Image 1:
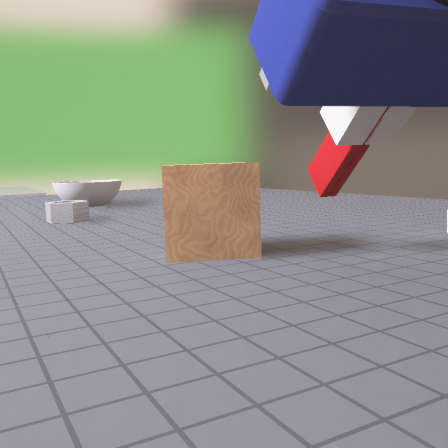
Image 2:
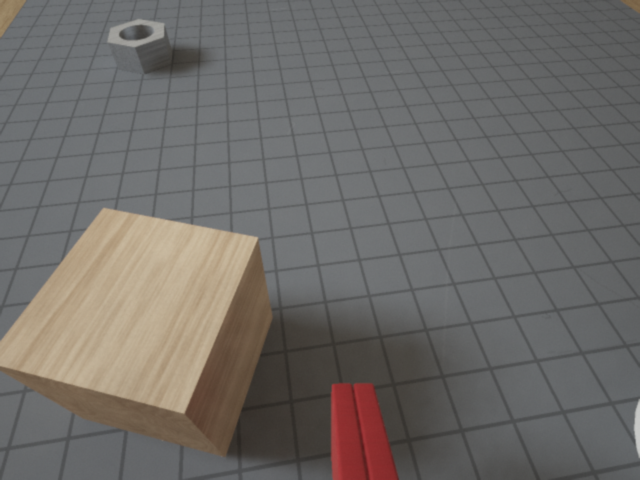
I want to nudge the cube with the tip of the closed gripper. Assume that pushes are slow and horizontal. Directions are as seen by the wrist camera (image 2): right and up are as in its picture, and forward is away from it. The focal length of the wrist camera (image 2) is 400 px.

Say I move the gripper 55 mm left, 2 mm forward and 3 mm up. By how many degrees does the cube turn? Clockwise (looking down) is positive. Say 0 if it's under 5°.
23

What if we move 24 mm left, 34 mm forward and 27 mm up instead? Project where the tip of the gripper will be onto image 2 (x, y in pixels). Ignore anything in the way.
[278, 299]

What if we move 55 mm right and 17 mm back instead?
[596, 451]

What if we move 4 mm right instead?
[365, 417]

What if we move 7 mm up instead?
[351, 392]

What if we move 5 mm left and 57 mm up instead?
[335, 210]

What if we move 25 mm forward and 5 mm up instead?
[345, 369]

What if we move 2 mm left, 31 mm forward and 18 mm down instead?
[340, 430]
